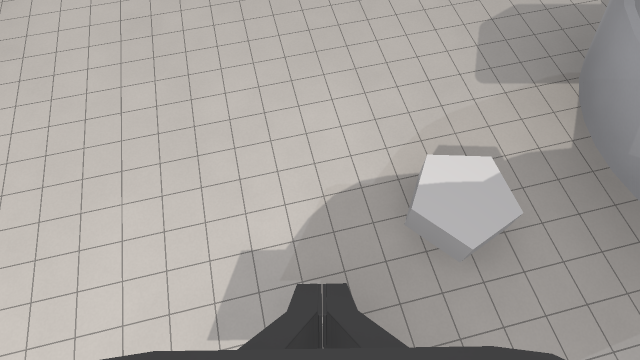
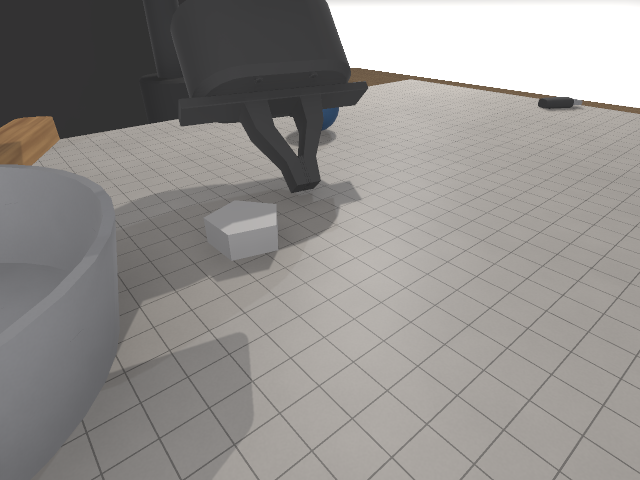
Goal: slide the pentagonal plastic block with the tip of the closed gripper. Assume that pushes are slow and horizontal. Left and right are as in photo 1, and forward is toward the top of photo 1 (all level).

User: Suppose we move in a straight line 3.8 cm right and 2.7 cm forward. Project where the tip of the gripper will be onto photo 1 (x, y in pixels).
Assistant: (433, 222)

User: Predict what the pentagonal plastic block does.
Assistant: It slides along with almost no turn.

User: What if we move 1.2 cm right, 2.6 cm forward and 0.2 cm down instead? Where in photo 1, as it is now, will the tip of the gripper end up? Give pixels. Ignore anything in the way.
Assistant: (356, 229)

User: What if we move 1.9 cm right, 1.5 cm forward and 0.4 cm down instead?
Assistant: (378, 261)

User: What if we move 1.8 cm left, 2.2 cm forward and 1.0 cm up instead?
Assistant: (264, 226)

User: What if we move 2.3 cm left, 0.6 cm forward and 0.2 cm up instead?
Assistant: (250, 285)

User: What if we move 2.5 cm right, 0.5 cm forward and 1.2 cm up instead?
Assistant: (406, 276)
